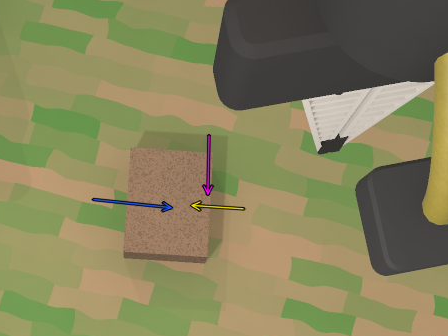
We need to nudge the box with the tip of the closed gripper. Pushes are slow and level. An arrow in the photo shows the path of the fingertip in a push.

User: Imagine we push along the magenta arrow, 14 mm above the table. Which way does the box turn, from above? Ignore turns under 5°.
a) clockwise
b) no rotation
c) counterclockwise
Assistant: a
